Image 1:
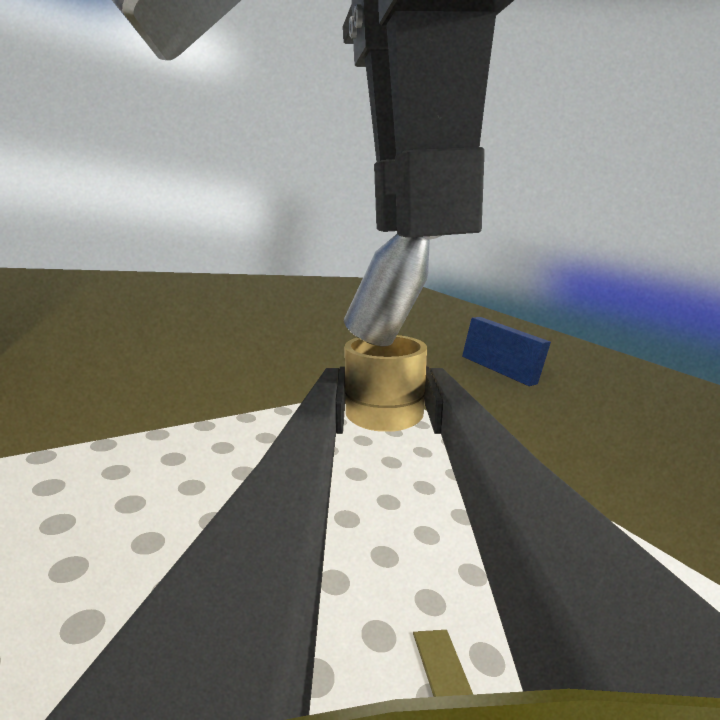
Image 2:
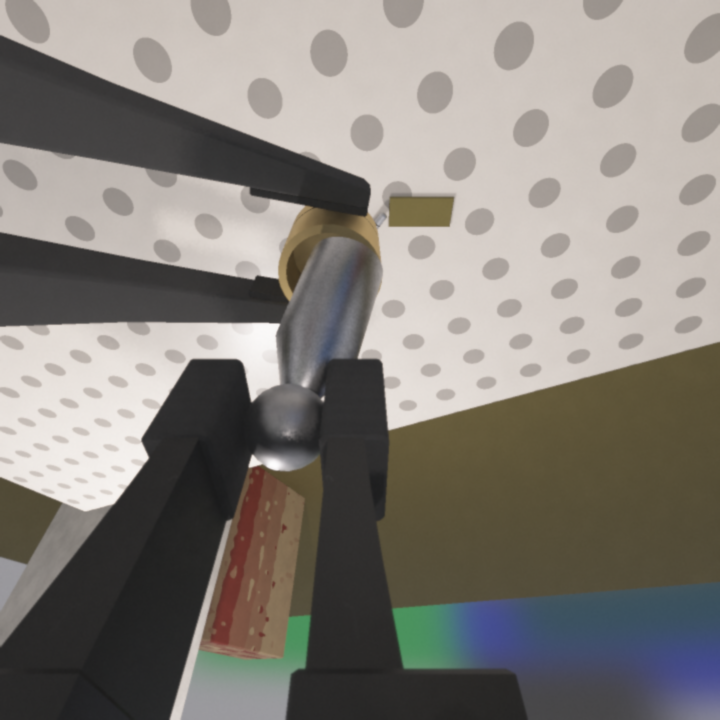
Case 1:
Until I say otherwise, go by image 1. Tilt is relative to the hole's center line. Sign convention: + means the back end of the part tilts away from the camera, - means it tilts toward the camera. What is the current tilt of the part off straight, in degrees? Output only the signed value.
-10
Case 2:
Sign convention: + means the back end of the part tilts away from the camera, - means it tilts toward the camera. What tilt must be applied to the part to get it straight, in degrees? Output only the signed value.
+10
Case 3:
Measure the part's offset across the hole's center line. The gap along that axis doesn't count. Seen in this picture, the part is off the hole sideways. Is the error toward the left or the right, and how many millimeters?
Toward the left, 6 mm
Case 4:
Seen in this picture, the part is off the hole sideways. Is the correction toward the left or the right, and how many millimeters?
Toward the right, 6 mm
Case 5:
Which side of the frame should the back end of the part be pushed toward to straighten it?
Left
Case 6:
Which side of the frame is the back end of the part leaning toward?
Right
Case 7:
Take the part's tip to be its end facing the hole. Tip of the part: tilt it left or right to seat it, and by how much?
Right by 24°
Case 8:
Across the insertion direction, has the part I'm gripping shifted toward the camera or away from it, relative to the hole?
It has shifted away from the camera.
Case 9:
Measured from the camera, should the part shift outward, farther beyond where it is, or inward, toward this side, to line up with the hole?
Inward
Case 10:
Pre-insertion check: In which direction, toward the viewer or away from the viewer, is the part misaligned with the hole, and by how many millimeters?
Away from the viewer, 3 mm
